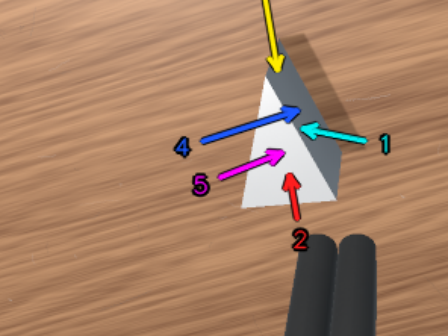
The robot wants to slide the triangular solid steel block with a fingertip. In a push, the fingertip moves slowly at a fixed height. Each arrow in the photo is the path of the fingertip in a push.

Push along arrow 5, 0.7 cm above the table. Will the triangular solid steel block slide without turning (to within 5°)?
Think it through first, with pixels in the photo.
The push goes from (220, 177) to (281, 153).
In the photo, it goes mostly right.
The center of mass is at (287, 139). Projected to the push's height, it's at (290, 126).
The push's line passes below the center of mass.
Pushing right, below the center of mass, turns it counterclockwise.
Answer: No
